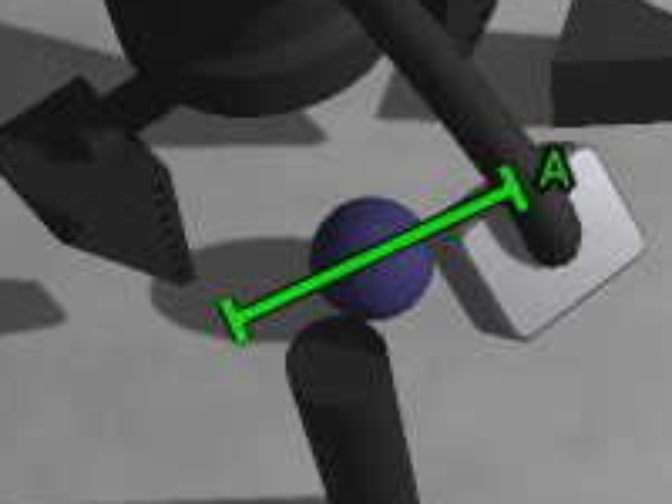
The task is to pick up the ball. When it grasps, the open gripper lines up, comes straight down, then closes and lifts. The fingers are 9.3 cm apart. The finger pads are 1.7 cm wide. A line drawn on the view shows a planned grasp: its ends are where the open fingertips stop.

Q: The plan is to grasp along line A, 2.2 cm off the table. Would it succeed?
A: Yes.
